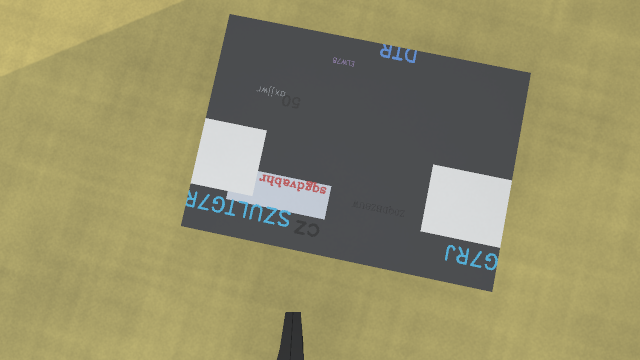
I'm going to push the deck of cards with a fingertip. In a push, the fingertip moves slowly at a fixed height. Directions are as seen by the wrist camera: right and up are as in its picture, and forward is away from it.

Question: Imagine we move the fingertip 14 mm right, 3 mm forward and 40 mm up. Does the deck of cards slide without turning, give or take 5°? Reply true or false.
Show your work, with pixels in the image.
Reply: The push goes from [294, 324] to [344, 185].
In the image, it goes mostly up.
The center of mass is at [355, 153].
The push's line passes through the center of mass.
Pushing up, through the center of mass, slides it with almost no turn.
Answer: true
